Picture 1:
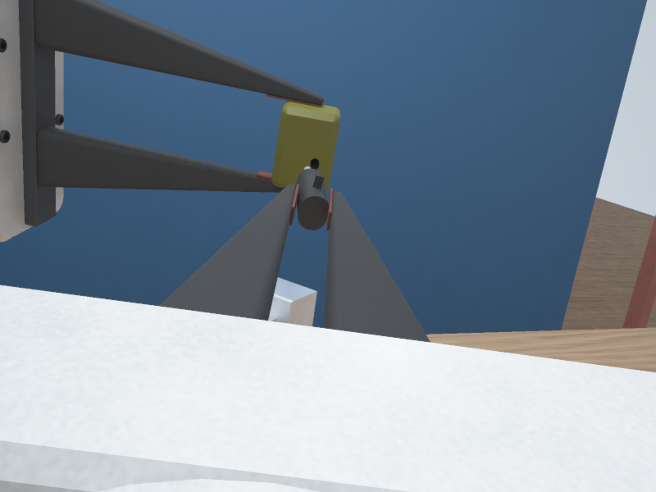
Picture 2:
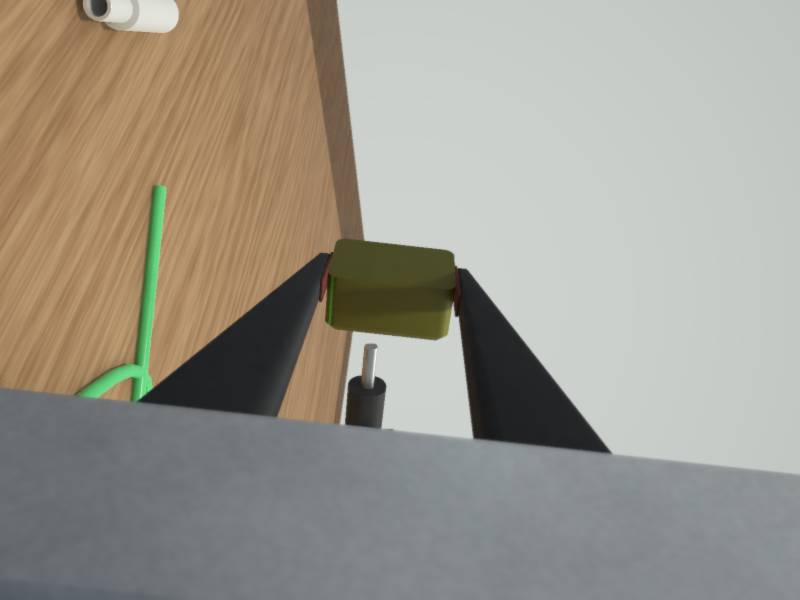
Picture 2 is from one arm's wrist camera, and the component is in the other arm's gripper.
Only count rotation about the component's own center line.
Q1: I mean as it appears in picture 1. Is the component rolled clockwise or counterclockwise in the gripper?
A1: Clockwise
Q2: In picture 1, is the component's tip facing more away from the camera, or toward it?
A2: Away
